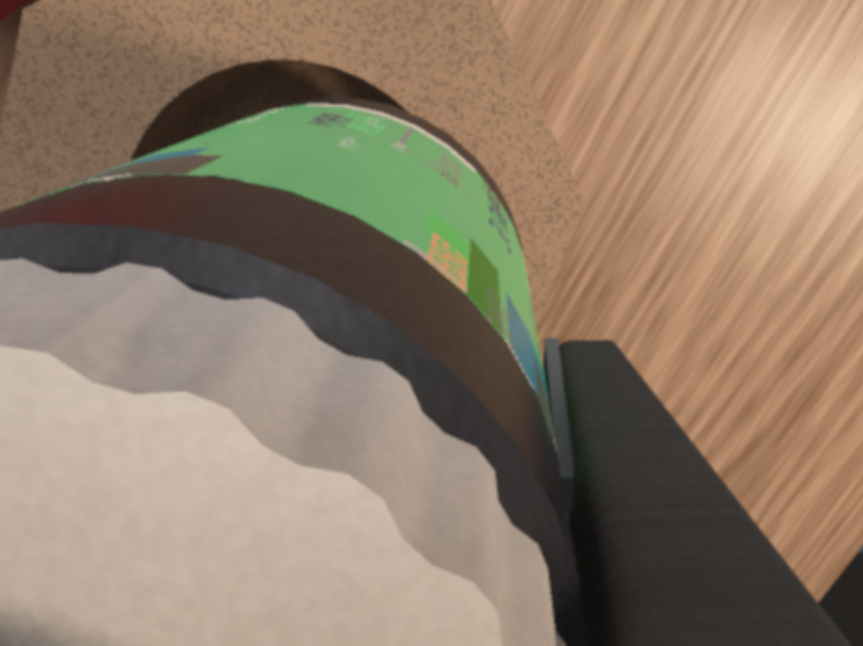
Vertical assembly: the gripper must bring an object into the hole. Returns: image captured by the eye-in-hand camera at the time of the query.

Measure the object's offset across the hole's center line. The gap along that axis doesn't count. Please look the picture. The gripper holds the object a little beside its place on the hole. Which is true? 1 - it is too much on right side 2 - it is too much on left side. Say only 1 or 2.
1

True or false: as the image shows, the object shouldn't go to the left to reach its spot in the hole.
False

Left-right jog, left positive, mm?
13.0 mm

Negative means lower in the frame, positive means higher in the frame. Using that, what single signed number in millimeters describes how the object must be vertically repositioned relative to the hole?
+4.3 mm

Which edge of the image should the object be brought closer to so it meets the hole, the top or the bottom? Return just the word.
top

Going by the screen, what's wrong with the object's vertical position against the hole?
It's low
